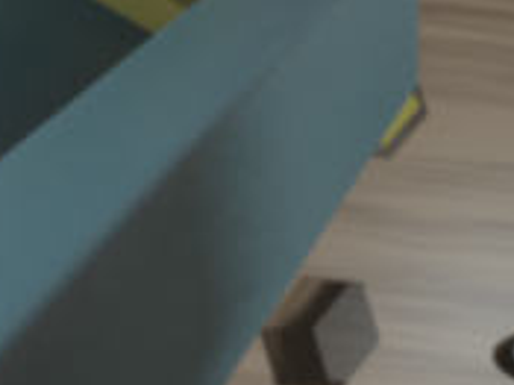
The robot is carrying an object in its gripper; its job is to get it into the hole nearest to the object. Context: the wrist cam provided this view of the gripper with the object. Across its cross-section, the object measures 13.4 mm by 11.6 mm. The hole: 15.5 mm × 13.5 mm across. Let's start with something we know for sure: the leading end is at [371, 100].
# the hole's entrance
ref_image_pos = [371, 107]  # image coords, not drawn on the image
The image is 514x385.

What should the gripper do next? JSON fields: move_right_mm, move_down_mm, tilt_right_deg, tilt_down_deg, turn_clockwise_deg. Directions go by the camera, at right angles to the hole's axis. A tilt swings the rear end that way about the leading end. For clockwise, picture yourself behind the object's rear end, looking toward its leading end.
{"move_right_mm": -0.6, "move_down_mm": 0.4, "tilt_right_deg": 0, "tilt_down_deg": 0, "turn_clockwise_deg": 0}
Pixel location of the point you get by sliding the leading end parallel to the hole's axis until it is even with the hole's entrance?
[376, 104]
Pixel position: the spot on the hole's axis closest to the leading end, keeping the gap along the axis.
[366, 103]
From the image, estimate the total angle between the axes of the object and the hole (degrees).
0.2°
